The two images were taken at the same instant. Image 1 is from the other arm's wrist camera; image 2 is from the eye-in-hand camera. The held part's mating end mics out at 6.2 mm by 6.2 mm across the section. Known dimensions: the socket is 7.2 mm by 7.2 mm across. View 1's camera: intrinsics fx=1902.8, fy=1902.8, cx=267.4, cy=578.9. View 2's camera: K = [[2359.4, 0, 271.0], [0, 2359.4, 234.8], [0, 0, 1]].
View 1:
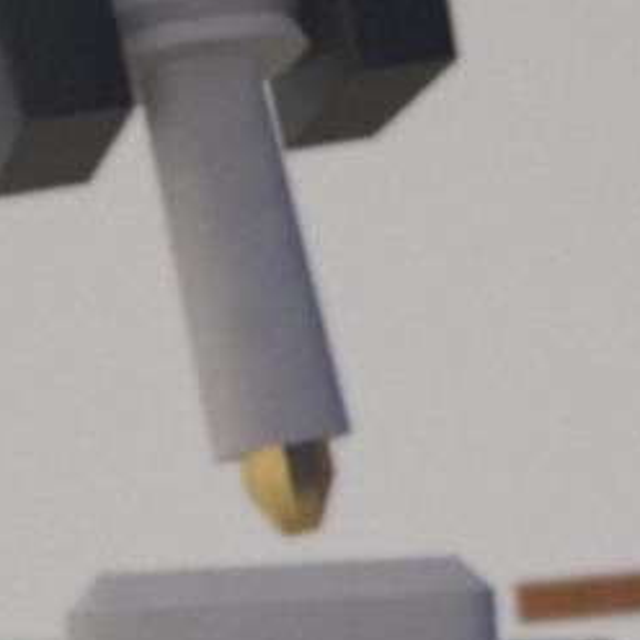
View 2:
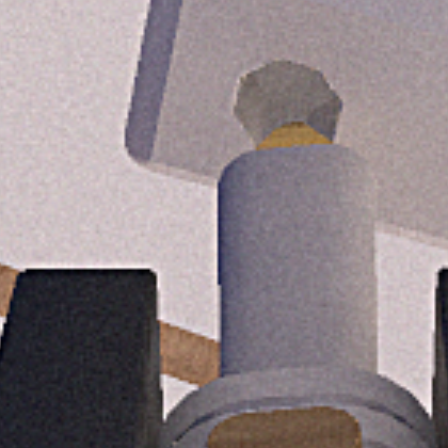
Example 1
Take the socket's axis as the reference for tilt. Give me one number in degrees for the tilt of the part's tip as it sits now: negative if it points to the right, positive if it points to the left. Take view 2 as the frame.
+10°
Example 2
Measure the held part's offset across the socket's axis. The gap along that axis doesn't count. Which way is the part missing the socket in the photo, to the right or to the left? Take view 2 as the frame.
It's missing it to the right.
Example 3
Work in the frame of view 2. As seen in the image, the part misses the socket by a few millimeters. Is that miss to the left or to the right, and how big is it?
To the right, 1.3 mm
